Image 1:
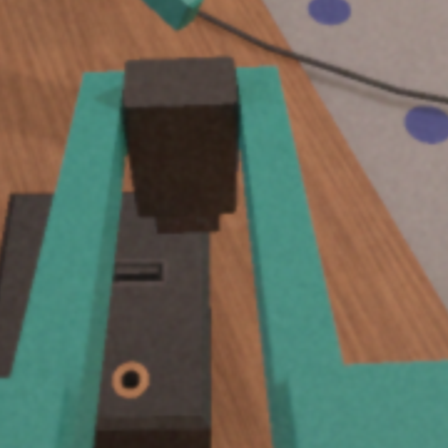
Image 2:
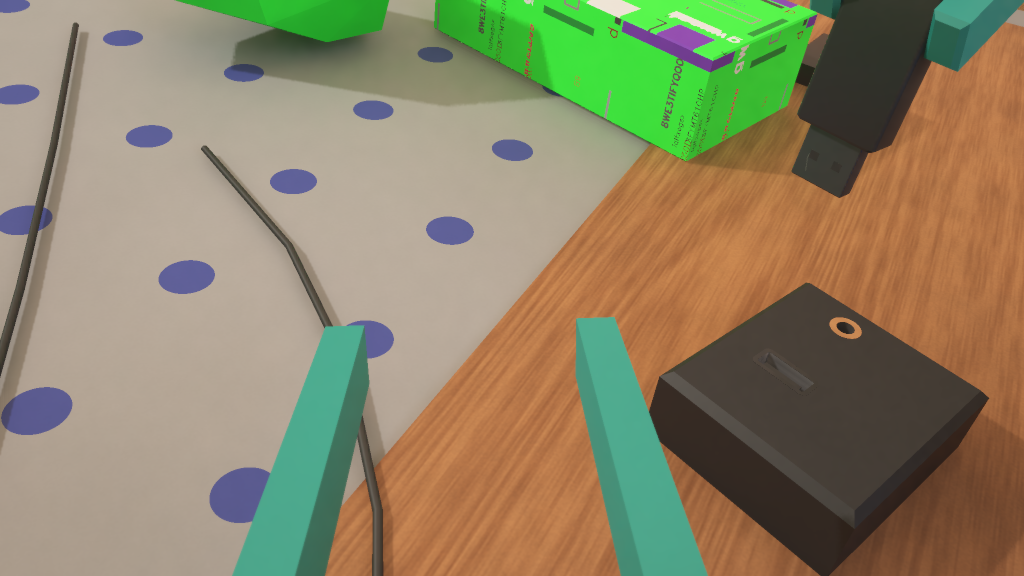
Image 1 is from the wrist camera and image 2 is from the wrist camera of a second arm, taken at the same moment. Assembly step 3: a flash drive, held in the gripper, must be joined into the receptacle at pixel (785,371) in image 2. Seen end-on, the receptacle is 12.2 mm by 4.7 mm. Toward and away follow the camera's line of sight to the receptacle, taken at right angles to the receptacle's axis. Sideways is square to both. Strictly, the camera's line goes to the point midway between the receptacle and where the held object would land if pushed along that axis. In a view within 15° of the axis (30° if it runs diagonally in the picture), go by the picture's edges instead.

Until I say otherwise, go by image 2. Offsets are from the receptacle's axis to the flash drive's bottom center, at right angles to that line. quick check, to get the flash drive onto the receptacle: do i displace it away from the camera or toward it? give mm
toward the camera, 14.9 mm
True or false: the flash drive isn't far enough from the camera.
False
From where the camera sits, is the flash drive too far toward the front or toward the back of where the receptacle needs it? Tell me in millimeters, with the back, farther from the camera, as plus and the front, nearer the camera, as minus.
+14.9 mm
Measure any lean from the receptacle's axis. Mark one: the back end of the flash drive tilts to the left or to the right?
right
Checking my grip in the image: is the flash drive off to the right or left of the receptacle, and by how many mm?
Left, 7.9 mm
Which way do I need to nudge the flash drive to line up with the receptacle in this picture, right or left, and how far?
Right, 7.9 mm
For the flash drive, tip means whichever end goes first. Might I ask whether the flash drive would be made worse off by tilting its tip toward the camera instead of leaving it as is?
Yes
